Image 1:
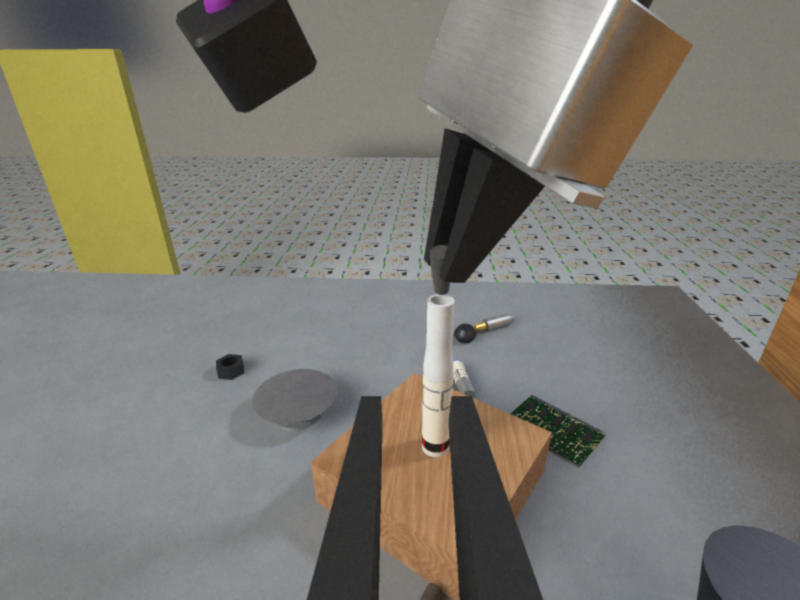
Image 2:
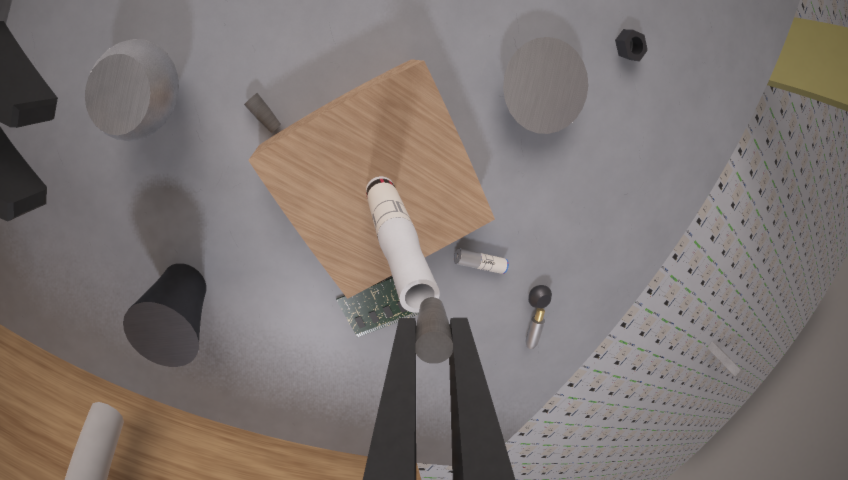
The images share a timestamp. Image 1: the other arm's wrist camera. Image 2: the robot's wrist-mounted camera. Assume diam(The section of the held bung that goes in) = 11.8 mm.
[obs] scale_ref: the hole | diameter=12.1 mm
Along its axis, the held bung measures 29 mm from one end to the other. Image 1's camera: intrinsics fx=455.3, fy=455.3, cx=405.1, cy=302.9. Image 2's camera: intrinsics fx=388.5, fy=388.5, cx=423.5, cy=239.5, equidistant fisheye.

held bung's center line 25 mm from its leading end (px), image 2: (433, 341)
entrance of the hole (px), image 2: (419, 296)
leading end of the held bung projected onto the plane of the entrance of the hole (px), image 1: (441, 296)
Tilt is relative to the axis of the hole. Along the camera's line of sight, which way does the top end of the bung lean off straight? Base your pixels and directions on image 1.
Toward the camera
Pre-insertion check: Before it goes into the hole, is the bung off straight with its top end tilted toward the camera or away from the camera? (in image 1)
Its top end is tilted 16.4° toward the camera.
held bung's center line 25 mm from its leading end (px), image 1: (441, 257)
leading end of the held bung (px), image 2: (431, 307)
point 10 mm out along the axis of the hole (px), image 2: (425, 311)
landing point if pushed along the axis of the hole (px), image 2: (428, 300)
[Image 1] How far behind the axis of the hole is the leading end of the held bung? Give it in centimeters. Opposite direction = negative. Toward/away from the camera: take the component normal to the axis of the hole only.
0.45
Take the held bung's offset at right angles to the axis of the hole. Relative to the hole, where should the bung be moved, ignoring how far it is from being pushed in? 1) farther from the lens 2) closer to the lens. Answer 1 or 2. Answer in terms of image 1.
2
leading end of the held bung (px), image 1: (441, 289)
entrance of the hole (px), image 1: (440, 300)
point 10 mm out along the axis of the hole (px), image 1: (441, 285)
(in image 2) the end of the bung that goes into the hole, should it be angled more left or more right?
left
